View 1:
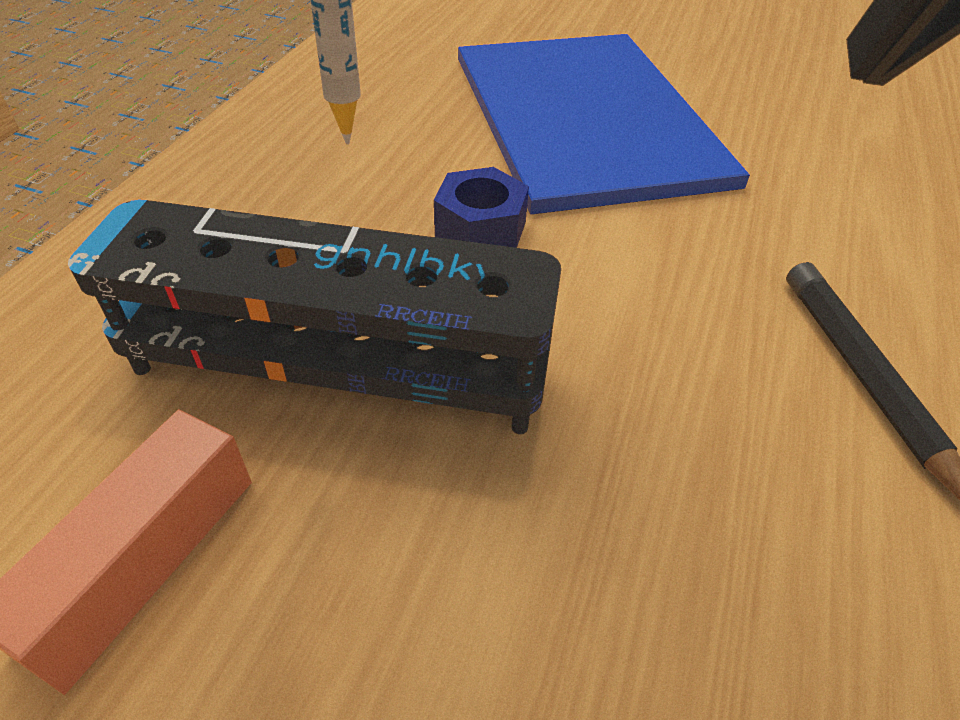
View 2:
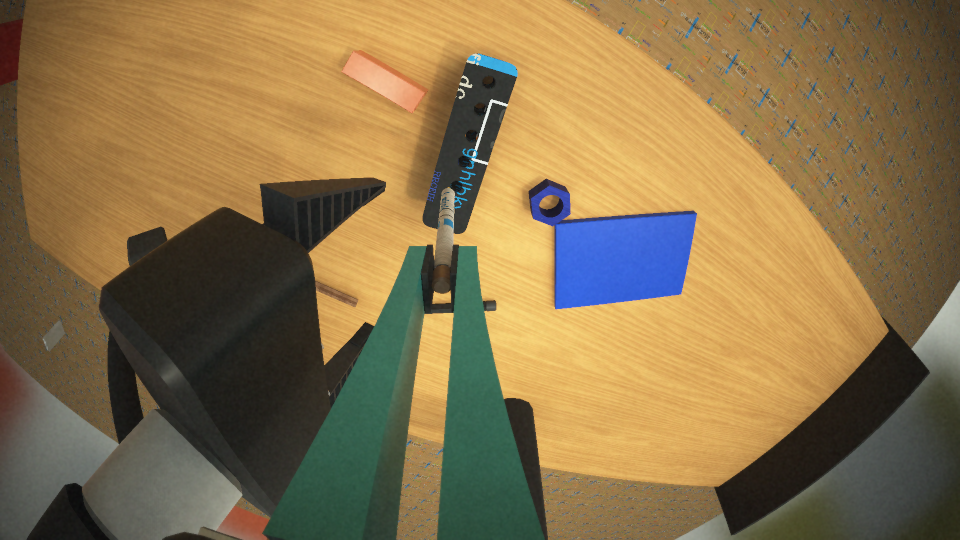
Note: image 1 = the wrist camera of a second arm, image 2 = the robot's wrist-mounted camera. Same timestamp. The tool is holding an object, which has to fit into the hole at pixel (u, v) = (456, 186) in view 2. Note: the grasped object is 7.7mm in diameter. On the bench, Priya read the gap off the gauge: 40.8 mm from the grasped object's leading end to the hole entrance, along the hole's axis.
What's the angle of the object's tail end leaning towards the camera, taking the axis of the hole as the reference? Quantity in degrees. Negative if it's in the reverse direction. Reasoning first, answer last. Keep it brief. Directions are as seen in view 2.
Leading end at (448, 187)
50 mm back along its center line: (446, 224)
If it were straight, that would be at (442, 223)
The difference has a component of 0.3 px farther from the camera
At about 1.84 px/mm, that's 0.3 / 1.84 = 0.2 mm
Its tail end leans asin(0.2 / 50) = 0° that way
Final answer: 0

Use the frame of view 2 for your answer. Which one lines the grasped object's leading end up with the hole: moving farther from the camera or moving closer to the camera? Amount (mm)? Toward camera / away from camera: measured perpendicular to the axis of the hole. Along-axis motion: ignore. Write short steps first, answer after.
View 2: leading end at (448, 187), hole at (456, 186)
View 1: leading end at (347, 143), hole at (421, 274)
Let g be the gap along the axis, d the offset away from view 2's camera, and s the offset to the right in view 2
s ≈ -4.8 mm
In view 2 it looks 0.9 mm out along the axis: 0.35 g + 0.94 d + 0.02 s = 0.9
In view 1 it looks 29.2 mm out along the axis: 0.76 g - 0.09 d + 0.64 s = 29.2
Solving: g = 40.8 mm, d = -14.1 mm
Final answer: Farther, 14.1 mm

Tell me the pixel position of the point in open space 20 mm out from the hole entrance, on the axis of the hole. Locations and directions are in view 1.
(418, 212)

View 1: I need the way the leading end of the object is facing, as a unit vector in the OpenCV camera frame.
[-0.03, 0.70, 0.71]

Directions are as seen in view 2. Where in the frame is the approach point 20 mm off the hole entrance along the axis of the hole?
(454, 197)

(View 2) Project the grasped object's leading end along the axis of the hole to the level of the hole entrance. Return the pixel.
(452, 167)

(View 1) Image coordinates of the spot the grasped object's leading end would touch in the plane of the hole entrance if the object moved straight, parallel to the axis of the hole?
(365, 283)
